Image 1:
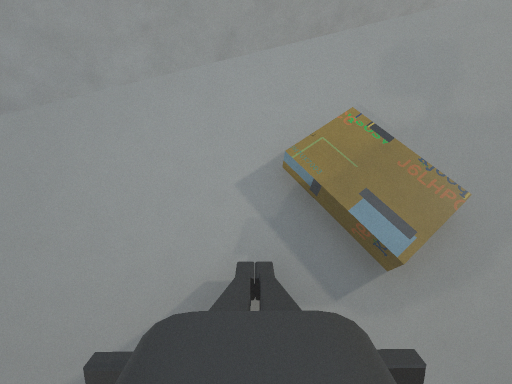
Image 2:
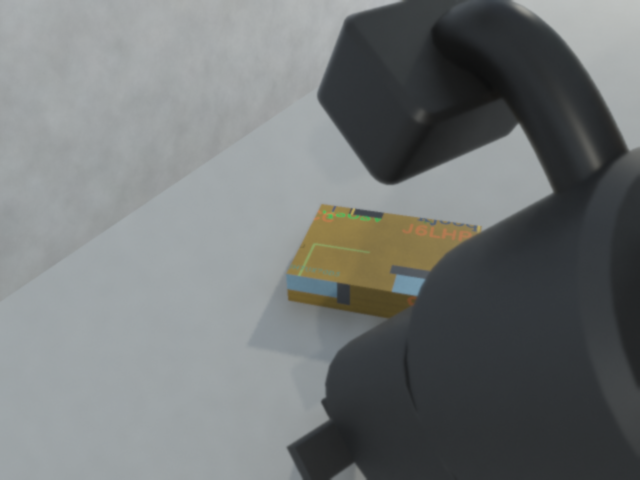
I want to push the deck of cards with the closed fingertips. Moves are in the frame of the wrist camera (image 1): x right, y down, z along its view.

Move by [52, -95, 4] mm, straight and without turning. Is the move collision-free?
Yes
